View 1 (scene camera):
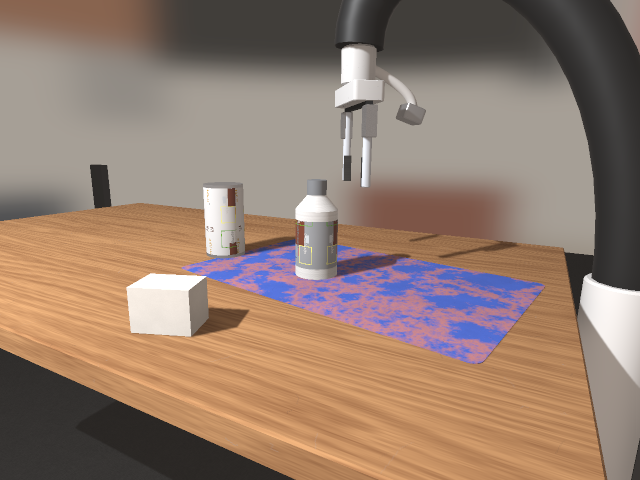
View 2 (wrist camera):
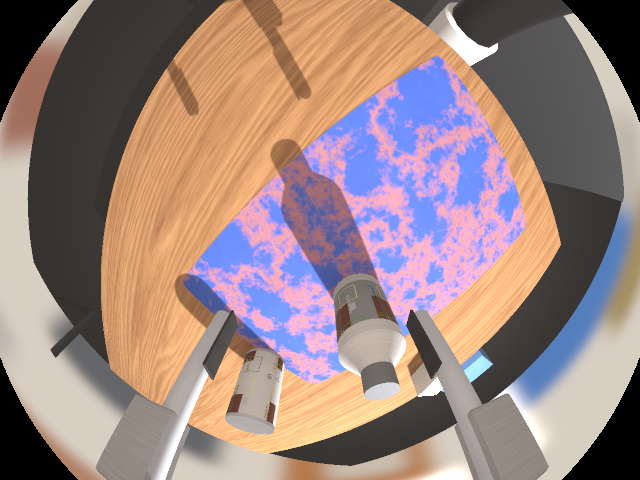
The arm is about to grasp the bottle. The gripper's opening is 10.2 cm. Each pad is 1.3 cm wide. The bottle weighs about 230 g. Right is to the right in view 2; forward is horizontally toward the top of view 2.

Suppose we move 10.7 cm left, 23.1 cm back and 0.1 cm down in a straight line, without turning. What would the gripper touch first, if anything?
The bottle
